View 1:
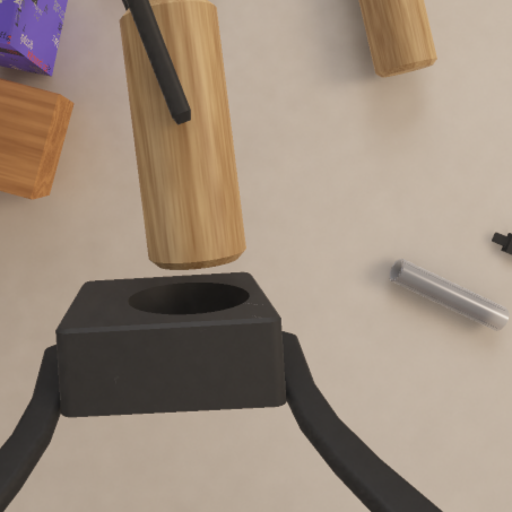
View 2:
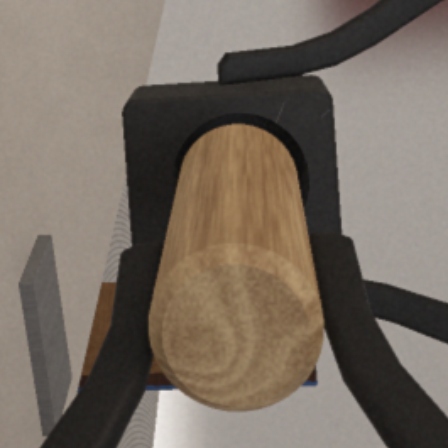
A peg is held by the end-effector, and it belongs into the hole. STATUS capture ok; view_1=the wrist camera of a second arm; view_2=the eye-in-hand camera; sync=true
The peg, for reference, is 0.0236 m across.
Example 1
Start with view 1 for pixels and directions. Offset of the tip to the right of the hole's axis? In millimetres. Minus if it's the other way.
2.9
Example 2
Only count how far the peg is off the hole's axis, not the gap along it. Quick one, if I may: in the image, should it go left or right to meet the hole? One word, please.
left
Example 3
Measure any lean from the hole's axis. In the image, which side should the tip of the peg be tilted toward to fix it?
Left
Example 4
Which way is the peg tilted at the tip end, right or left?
Right
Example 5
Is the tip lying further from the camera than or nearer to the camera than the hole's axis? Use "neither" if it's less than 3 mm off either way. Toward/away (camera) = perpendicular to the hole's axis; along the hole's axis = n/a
neither
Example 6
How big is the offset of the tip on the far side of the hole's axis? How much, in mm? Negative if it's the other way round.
0.4
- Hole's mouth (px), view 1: x=188, y=296
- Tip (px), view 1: x=198, y=260
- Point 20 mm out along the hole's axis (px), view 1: x=182, y=214
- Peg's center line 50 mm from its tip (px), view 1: x=172, y=54
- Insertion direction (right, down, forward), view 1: [0.06, 1.00, 0.02]
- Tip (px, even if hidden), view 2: x=238, y=178
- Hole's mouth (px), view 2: x=240, y=181
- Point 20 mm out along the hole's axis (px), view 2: x=241, y=211
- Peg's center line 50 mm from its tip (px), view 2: x=236, y=294
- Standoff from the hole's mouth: 8.5 mm
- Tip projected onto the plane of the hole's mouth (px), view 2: x=238, y=167
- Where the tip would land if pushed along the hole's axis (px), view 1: x=200, y=295
